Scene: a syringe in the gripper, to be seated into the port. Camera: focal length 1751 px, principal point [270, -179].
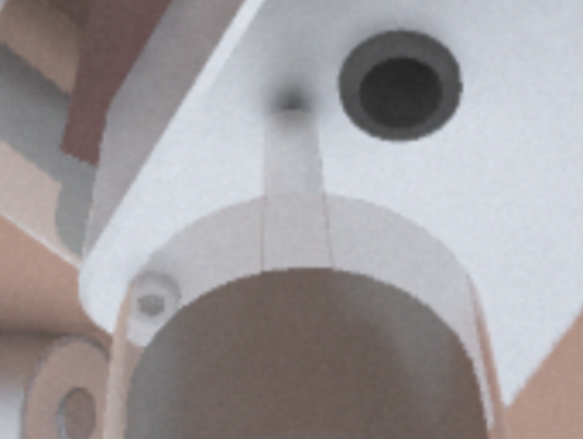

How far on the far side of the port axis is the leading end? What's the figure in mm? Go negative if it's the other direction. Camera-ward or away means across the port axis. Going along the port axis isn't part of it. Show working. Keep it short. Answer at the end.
Leading end at [290, 133], port at [401, 93]
Gap along the axis ≈ 0.2 mm
Pushed straight in, it lands at [290, 131]
Its miss has a component of 33.3 px away from the camera
Scale that way ≈ 12.19 px/mm
Offset = 33.3 / 12.19 = 2.7 mm
=> 2.7

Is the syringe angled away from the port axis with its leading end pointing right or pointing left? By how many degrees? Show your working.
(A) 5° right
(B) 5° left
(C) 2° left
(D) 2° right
Leading end at [290, 133]
20 mm back along its center line: [299, 317]
If it were straight, that would be at [290, 322]
The difference has a component of 9.5 px right
At about 16.81 px/mm, that's 9.5 / 16.81 = 0.6 mm
Its tail end leans asin(0.6 / 20) = 2° that way, so its leading end points left
=> C

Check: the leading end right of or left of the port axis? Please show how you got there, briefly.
Leading end at [290, 133], port at [401, 93]
Gap along the axis ≈ 0.2 mm
Pushed straight in, it lands at [290, 131]
Its miss has a component of 112.3 px left
Scale that way ≈ 14.36 px/mm
Offset = 112.3 / 14.36 = 7.8 mm
=> Left

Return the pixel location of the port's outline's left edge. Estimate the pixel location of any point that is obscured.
[358, 95]

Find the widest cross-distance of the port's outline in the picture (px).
84 px

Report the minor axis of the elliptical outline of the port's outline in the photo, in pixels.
71 px

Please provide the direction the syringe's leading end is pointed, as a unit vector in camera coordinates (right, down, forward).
[-0.02, -0.38, 0.92]

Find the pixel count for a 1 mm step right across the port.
14.5

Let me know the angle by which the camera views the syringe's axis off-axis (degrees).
33°
